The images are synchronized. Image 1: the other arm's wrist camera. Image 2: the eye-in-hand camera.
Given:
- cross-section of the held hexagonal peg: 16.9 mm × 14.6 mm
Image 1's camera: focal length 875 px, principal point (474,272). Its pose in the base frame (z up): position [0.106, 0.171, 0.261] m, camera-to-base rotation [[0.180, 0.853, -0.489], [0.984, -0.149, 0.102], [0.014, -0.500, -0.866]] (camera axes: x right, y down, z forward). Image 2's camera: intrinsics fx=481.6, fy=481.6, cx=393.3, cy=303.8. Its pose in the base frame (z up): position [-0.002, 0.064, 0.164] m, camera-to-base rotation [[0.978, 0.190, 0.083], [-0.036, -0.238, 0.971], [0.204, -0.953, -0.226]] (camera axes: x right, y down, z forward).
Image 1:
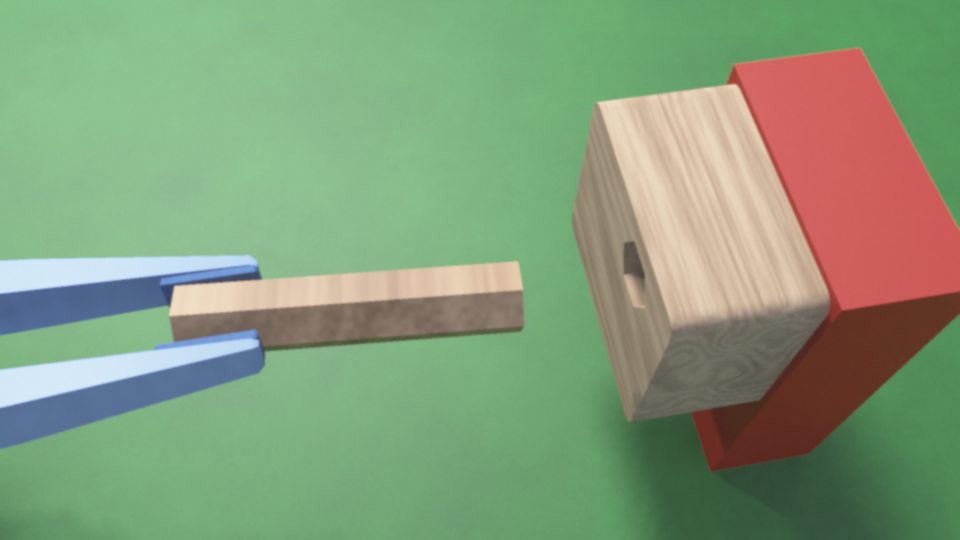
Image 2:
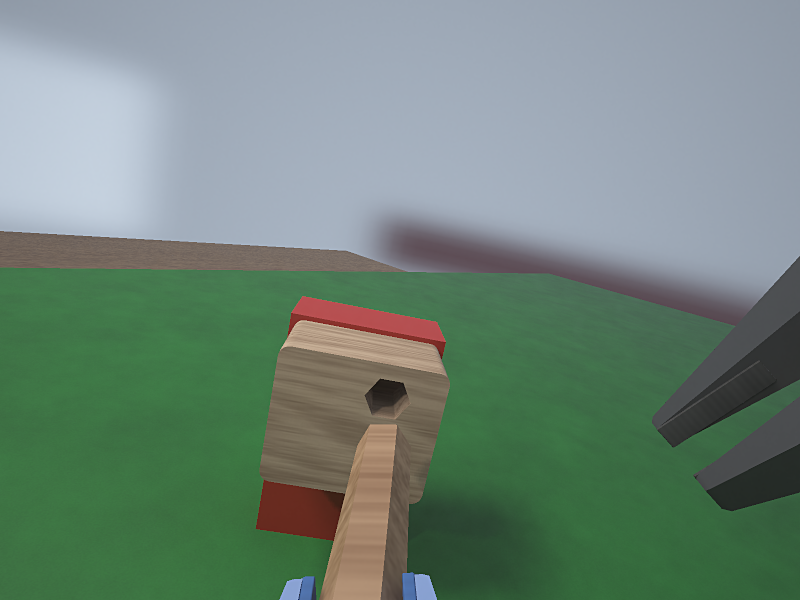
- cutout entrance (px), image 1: (633,274)
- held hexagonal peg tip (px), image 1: (519,297)
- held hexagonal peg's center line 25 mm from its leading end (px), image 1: (408,305)
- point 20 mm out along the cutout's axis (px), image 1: (546,288)
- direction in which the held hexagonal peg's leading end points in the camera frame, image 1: [1.00, -0.07, 0.06]
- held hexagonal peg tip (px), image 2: (383,446)
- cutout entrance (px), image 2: (387,399)
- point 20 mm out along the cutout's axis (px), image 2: (389,425)
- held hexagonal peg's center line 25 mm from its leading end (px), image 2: (377,494)
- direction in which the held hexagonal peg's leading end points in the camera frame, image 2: [0.05, -0.22, 0.97]
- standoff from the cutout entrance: 25.8 mm
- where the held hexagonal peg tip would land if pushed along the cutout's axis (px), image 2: (382,409)
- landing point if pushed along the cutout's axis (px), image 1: (629,280)

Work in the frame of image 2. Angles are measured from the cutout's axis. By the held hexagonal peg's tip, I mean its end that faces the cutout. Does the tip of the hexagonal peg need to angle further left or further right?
Further left

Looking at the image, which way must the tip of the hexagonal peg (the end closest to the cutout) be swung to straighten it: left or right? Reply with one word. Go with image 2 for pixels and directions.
left

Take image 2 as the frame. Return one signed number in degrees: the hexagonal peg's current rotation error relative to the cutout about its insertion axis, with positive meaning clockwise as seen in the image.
-13

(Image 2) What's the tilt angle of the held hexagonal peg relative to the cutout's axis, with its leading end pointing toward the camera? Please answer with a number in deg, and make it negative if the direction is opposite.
-1

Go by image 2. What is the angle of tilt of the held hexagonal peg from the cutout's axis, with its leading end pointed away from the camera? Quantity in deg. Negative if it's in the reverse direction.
1

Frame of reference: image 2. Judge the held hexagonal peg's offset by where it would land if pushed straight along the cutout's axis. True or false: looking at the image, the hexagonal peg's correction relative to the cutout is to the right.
True

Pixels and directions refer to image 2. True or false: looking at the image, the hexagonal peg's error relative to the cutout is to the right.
False

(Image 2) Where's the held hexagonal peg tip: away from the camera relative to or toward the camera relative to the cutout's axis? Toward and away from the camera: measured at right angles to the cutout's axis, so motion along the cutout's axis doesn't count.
away

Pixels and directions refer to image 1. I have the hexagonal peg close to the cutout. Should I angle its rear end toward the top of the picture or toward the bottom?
Bottom

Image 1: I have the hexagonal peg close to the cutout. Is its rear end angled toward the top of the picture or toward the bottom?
Top
